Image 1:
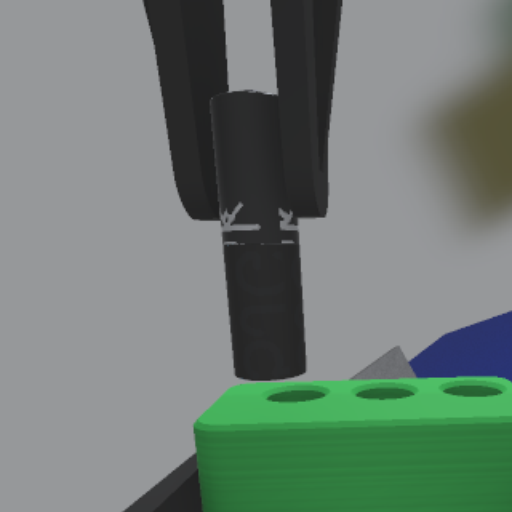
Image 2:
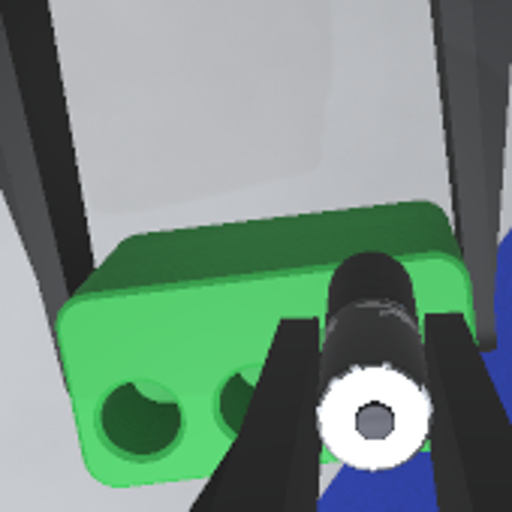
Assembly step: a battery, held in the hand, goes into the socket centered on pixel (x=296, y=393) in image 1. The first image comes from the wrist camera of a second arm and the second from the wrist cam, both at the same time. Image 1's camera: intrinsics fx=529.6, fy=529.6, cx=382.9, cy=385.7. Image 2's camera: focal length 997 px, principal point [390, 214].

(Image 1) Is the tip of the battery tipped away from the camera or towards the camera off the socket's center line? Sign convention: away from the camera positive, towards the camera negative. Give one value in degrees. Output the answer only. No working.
0.0
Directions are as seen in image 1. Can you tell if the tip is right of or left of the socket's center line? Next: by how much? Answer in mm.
5 mm left
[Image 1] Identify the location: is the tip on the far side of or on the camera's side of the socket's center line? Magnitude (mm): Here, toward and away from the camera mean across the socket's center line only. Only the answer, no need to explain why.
22 mm to the camera's side
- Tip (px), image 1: [271, 373]
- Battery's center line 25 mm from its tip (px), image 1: [261, 245]
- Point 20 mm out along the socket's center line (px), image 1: [290, 312]
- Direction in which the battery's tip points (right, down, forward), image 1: [0.02, 0.97, 0.24]
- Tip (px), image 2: [370, 291]
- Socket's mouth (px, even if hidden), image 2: [377, 392]
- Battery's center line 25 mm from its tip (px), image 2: [372, 344]
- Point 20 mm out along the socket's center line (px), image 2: [379, 441]
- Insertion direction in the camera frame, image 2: [-0.03, -0.23, 0.97]
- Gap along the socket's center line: 10 mm
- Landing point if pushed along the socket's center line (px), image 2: [370, 274]
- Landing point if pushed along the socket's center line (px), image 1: [274, 420]
